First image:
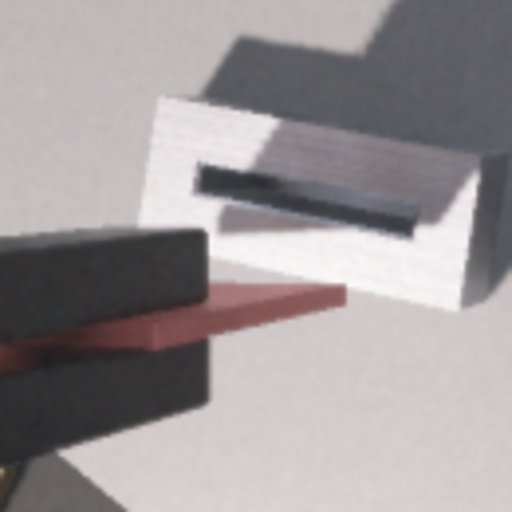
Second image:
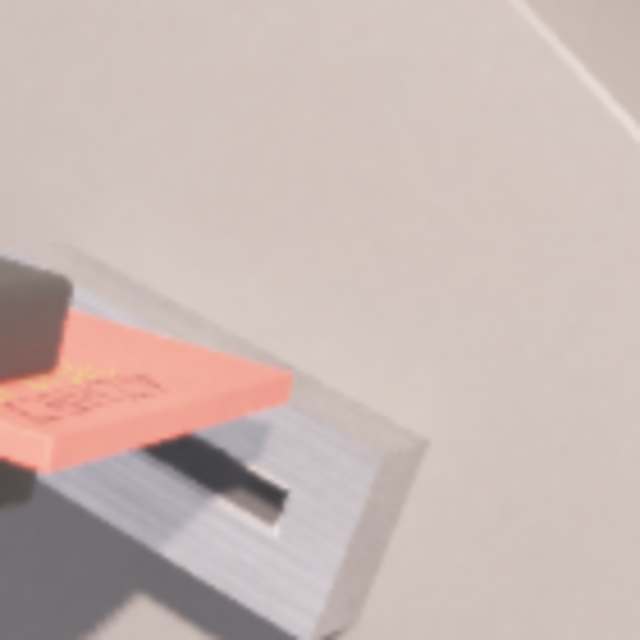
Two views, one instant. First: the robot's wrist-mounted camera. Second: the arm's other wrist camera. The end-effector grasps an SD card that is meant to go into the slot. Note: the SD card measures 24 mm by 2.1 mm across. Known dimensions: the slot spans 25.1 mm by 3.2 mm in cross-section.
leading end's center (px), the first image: [240, 293]
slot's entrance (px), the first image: [302, 199]
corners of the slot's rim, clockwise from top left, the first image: [200, 163], [415, 206], [410, 237], [195, 193]
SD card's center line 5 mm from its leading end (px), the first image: [212, 298]
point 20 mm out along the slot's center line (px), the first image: [202, 211]
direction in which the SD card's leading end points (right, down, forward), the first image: [0.35, 0.07, 0.93]
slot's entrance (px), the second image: [151, 436]
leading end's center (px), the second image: [151, 346]
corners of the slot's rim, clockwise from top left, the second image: [37, 348], [286, 492], [272, 530], [24, 384]
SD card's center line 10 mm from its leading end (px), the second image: [78, 361]
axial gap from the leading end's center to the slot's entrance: 7.9 mm
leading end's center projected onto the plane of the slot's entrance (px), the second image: [206, 337]
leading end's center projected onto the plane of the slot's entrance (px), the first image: [278, 284]
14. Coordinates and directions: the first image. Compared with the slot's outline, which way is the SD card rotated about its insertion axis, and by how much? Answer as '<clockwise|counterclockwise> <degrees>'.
counterclockwise 11
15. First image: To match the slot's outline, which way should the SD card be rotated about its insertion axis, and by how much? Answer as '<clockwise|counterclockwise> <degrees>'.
clockwise 11
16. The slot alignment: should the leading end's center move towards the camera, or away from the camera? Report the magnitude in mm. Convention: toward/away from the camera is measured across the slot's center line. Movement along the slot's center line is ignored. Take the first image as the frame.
towards, 4.2 mm
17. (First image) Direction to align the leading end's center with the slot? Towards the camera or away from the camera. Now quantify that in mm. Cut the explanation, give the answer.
towards, 4.2 mm
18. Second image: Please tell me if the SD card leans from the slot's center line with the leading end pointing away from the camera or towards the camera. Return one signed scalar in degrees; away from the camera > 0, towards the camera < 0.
2
